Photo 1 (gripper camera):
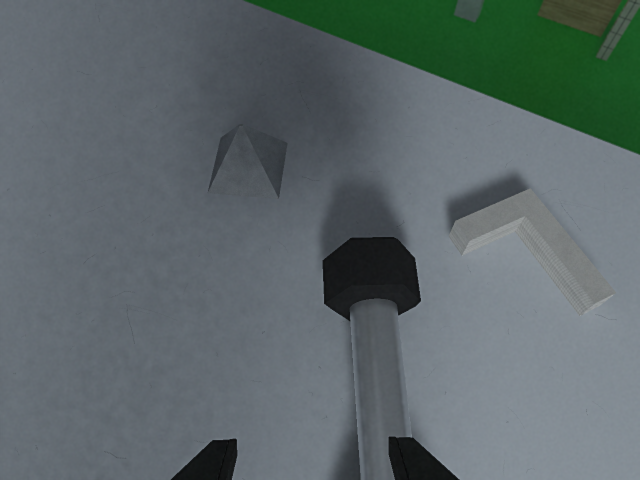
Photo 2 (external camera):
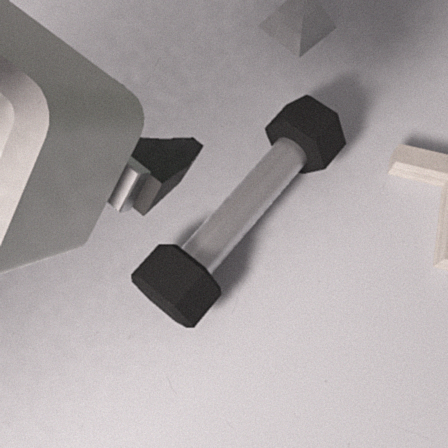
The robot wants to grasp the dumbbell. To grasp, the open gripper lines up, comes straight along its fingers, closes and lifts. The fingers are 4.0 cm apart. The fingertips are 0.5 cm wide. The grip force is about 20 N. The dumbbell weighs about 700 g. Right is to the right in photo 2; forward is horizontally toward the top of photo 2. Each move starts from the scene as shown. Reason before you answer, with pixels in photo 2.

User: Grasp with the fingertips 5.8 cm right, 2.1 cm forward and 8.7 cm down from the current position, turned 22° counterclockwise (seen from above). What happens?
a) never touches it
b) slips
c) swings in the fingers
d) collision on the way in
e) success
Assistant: Open fingertips: (238, 159) and (301, 177)
Their height above the table: 3.4 cm
Way in: clear.
The fingers overlap it by 0.1 cm from their tips.
They meet a corner or a slope.
That's too steep for friction to hold.
Answer: b

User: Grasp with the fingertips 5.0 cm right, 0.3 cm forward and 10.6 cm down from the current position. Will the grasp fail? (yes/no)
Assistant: Open fingertips: (230, 189) and (279, 226)
Their height above the table: 1.4 cm
Way in: clear.
The fingers overlap it by 2.6 cm from their tips.
Width at the pads: 2.3 cm
Once gripped, the pads press on it head-on.
Weight: about 700 g
Center of mass: (244, 205)
The pads can hold that.
Answer: no
